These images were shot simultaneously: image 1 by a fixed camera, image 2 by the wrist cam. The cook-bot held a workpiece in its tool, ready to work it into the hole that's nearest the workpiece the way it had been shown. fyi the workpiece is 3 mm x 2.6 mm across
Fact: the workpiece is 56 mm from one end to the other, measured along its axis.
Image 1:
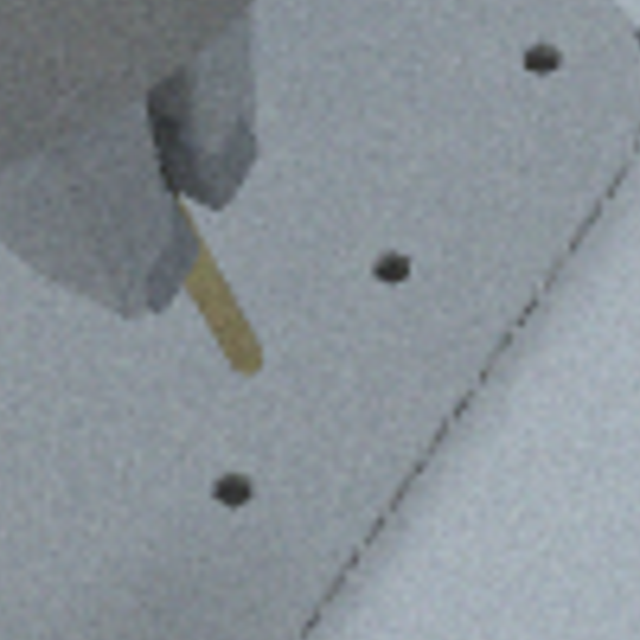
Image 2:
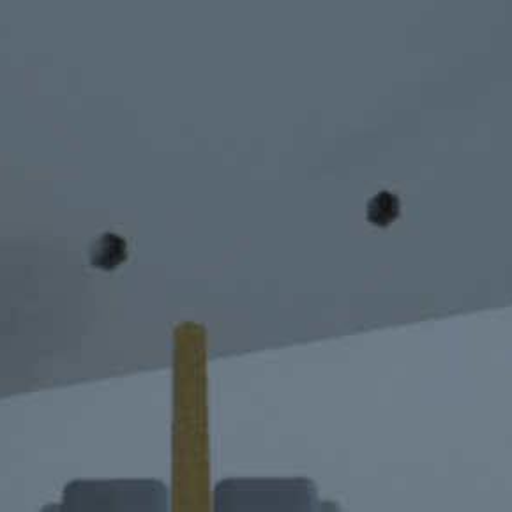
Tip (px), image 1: (248, 360)
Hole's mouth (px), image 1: (233, 489)
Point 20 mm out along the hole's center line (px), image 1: (224, 352)
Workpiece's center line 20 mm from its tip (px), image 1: (200, 275)
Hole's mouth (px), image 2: (108, 252)
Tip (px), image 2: (189, 335)
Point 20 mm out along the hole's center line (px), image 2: (176, 341)
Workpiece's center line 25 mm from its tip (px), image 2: (190, 502)
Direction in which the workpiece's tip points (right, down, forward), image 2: [-0.01, -0.26, 0.97]
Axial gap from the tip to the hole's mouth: 17.4 mm
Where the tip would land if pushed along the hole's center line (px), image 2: (129, 259)
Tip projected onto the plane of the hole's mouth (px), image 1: (254, 478)
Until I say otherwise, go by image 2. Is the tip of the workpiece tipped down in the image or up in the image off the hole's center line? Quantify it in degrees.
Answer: Up, 1.1°
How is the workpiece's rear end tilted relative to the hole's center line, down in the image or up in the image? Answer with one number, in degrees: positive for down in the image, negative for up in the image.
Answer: +1.1
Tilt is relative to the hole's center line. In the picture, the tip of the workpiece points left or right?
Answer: right
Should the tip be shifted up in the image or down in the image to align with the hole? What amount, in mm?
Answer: Up, 1.0 mm
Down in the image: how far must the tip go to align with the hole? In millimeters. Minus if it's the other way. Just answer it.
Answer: -1.0
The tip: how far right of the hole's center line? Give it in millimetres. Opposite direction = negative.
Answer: +1.9
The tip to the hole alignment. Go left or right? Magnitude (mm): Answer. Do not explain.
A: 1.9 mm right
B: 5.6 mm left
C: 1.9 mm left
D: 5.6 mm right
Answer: C
